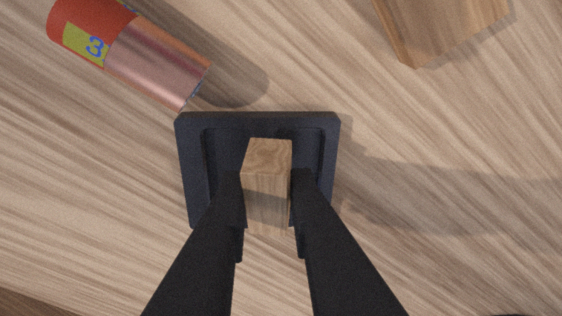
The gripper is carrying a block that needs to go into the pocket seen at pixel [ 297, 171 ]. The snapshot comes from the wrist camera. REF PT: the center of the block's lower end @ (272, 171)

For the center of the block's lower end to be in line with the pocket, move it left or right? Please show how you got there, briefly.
Leading end at (272, 171), pocket at (297, 171)
Gap along the axis ≈ 6.5 mm
Pushed straight in, it lands at (272, 164)
Its miss has a component of 24.7 px left
Scale that way ≈ 1.94 px/mm
Offset = 24.7 / 1.94 = 12.7 mm
So: right
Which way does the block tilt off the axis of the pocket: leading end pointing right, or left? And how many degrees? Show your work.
Leading end at (272, 171)
20 mm back along its center line: (266, 206)
If it were straight, that would be at (273, 199)
The difference has a component of 9.0 px left
At about 2.35 px/mm, that's 9.0 / 2.35 = 3.8 mm
Its rear end leans asin(3.8 / 20) = 11° that way, so its leading end points right
So: right, 11°
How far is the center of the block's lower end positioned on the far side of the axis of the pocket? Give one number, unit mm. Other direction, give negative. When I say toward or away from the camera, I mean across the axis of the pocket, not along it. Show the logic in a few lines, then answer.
Leading end at (272, 171), pocket at (297, 171)
Gap along the axis ≈ 6.5 mm
Pushed straight in, it lands at (272, 164)
Its miss has a component of 10.2 px toward the camera
Scale that way ≈ 1.62 px/mm
Offset = 10.2 / 1.62 = 6.3 mm
So: -6.3
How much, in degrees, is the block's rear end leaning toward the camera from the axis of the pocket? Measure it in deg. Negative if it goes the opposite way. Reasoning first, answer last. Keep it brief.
Leading end at (272, 171)
20 mm back along its center line: (266, 206)
If it were straight, that would be at (273, 199)
The difference has a component of 7.7 px away from the camera
At about 1.84 px/mm, that's 7.7 / 1.84 = 4.2 mm
Its rear end leans asin(4.2 / 20) = 12° that way, so its leading end points toward the camera
So: -12
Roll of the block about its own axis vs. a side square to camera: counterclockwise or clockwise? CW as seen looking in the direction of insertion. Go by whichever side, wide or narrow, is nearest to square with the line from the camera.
counterclockwise
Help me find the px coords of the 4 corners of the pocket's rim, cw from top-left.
(276, 129), (323, 129), (316, 206), (275, 207)
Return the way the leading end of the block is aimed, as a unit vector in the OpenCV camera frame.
[0.10, -0.61, 0.78]
